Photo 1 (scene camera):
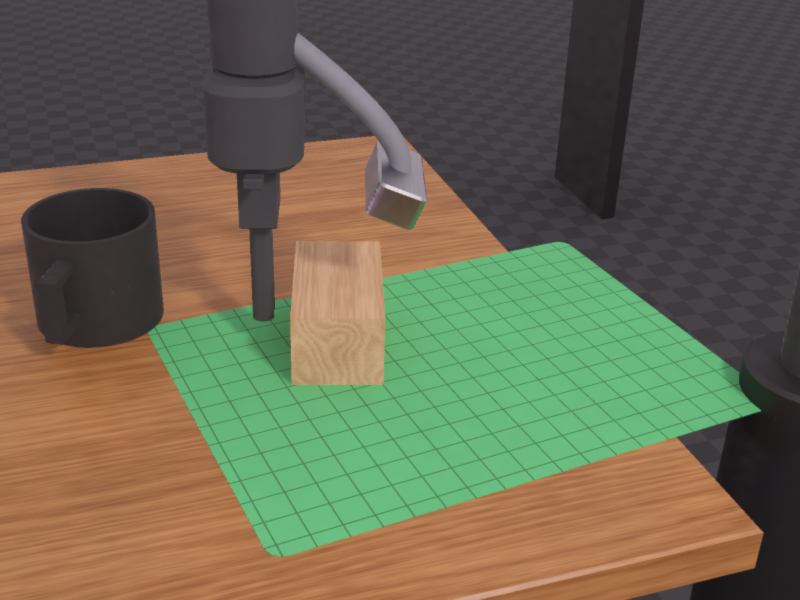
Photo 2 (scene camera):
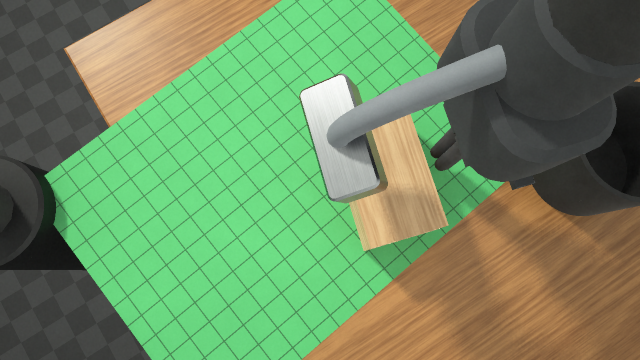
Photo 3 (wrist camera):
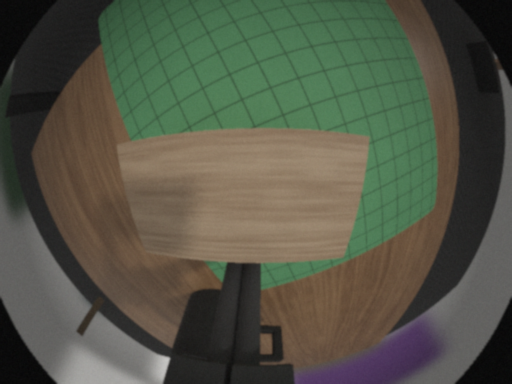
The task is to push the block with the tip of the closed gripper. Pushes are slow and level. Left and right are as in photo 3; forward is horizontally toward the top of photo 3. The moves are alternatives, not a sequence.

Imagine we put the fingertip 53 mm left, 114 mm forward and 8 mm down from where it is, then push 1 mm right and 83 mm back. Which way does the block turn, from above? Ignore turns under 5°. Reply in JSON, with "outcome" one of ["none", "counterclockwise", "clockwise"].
{"outcome": "counterclockwise"}

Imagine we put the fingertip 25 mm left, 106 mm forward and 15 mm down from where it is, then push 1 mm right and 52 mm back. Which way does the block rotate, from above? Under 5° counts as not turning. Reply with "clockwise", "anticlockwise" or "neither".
anticlockwise

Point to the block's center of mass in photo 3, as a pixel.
[240, 186]

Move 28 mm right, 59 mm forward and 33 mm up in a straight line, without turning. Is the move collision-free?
No

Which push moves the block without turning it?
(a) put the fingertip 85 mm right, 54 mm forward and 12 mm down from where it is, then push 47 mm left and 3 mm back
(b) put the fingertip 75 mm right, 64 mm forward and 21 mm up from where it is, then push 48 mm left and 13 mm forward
(a)

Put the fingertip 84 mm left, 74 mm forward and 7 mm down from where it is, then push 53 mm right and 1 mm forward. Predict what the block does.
It slides, and turns clockwise by about 15° (seen from above).

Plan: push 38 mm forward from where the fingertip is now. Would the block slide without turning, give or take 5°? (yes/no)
yes

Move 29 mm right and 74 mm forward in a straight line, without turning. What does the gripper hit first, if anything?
The block

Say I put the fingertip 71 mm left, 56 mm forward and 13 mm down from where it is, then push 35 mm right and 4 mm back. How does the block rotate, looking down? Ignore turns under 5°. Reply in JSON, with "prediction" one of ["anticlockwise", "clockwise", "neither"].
{"prediction": "neither"}

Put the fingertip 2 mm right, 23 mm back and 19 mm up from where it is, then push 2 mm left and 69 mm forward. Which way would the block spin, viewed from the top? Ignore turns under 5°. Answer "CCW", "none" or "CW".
none

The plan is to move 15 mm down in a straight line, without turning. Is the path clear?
Yes

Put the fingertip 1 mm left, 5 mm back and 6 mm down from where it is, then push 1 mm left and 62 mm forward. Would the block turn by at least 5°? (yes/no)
no

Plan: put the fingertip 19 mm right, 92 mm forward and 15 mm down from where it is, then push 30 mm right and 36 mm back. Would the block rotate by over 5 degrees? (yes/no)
yes

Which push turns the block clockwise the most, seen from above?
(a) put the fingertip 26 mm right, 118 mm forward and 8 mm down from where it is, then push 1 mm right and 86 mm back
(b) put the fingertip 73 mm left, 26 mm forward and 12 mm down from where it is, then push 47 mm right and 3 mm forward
(a)
